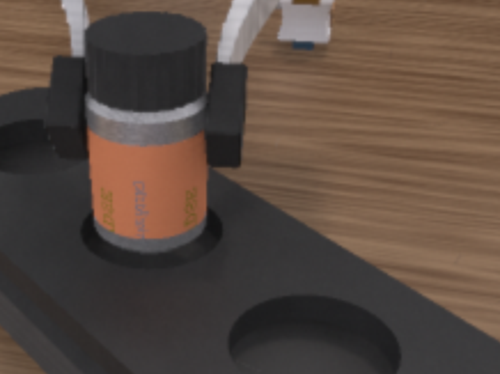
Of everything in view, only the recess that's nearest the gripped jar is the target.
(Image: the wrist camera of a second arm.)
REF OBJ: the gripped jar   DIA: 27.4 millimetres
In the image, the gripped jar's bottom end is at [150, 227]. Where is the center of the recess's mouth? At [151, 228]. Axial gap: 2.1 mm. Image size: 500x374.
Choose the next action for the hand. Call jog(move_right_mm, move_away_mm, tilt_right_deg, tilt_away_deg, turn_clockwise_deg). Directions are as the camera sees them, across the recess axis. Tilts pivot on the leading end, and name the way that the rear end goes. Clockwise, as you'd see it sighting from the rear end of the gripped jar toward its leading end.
jog(0.3, 2.9, 0, 0, 0)
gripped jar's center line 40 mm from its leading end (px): [146, 67]
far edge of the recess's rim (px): [150, 192]
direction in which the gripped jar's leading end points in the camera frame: [0.01, 0.74, 0.67]
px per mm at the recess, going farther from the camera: 2.1
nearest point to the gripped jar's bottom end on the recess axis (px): [151, 221]
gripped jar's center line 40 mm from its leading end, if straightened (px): [146, 67]
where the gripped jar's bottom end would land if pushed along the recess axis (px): [150, 234]
